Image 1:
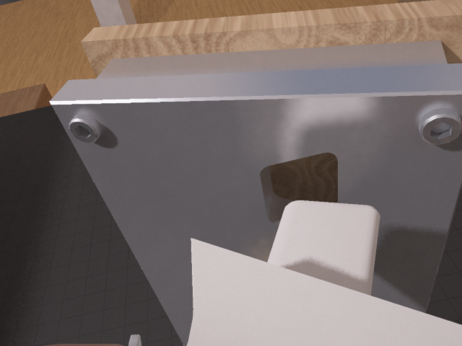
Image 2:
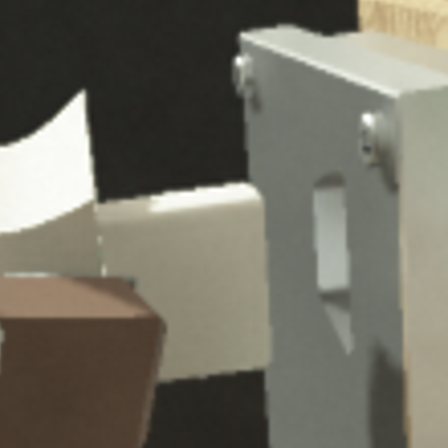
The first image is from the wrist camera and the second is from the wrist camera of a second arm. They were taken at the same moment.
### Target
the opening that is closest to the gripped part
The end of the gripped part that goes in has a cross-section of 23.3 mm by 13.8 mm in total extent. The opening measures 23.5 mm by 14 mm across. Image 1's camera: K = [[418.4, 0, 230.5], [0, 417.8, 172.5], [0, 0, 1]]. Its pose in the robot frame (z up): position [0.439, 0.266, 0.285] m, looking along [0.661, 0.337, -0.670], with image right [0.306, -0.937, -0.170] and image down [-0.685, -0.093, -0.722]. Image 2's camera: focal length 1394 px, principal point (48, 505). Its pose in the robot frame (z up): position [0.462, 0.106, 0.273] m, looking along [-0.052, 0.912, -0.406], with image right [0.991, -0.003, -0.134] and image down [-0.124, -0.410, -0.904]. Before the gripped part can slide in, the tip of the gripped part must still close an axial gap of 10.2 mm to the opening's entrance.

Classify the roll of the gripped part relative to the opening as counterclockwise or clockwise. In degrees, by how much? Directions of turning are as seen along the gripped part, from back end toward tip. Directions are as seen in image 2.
14° clockwise
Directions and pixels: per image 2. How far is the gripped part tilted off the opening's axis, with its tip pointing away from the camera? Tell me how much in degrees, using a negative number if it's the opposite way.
-7
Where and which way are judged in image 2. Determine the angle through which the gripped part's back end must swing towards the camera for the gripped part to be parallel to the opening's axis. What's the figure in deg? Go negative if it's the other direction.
+7
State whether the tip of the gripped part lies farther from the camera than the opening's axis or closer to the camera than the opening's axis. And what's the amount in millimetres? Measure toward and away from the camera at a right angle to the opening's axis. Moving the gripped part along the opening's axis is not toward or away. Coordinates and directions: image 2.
5 mm closer
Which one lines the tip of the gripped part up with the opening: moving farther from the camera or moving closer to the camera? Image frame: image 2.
farther
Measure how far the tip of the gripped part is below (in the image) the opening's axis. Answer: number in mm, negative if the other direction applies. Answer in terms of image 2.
0
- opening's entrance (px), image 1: (299, 198)
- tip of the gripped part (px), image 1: (320, 237)
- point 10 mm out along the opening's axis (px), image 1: (294, 240)
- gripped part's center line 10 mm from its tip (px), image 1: (308, 289)
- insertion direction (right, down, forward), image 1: [0.21, -0.69, 0.69]
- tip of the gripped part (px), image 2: (260, 262)
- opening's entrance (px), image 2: (331, 253)
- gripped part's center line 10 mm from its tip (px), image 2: (179, 273)
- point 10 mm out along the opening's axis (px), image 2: (254, 265)
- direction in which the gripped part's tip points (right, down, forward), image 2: [0.99, -0.12, -0.07]
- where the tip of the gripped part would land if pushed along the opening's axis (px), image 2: (341, 249)
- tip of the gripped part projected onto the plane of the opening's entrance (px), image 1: (323, 193)
